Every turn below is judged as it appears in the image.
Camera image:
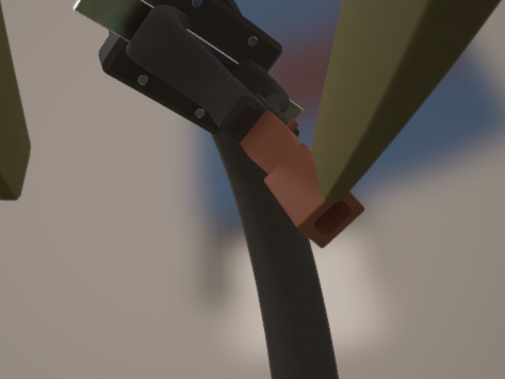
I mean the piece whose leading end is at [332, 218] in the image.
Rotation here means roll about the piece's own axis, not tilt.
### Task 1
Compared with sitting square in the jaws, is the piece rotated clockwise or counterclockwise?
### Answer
clockwise
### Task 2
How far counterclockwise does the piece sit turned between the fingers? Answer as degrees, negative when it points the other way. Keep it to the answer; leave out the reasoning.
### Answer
-9
